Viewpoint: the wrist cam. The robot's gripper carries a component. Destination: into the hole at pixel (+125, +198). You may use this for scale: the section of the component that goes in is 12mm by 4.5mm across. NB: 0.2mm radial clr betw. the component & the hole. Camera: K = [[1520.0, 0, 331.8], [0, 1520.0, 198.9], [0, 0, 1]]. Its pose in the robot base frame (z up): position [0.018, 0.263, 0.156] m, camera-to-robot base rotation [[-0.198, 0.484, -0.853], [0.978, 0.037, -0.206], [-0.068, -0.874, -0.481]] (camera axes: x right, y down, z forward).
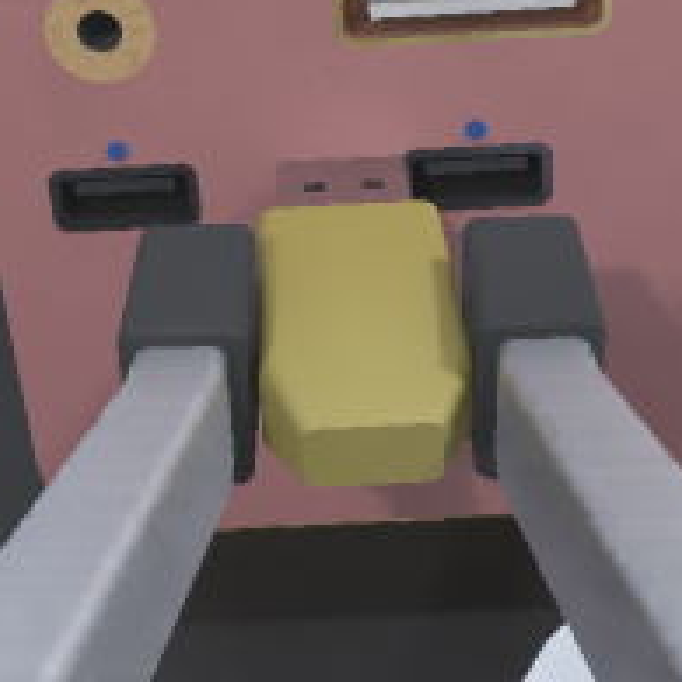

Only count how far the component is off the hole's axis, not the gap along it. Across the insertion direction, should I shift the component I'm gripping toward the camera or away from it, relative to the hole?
I should shift it away from the camera.
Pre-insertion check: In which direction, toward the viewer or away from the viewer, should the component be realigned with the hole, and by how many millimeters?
Away from the viewer, 5.3 mm
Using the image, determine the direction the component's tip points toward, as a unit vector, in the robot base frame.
[-0.97, -0.25, 0.00]
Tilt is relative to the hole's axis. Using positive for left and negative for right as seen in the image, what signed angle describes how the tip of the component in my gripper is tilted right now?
2.9°
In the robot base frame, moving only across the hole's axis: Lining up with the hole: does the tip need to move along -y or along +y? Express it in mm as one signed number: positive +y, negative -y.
-20.5
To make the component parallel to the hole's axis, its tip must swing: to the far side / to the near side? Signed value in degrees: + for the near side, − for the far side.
0.6
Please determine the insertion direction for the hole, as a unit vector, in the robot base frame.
[-0.98, -0.20, 0.00]
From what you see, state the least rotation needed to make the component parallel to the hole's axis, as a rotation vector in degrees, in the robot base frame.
[0, 0, -3]
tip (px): (341, 178)
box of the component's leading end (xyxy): [277, 154, 404, 202]
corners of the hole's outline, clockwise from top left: (57, 180), (186, 172), (191, 216), (65, 223)
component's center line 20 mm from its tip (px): (354, 290)
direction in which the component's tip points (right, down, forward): [-0.05, -0.48, 0.88]
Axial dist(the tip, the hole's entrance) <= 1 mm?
yes
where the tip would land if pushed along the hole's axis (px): (341, 176)
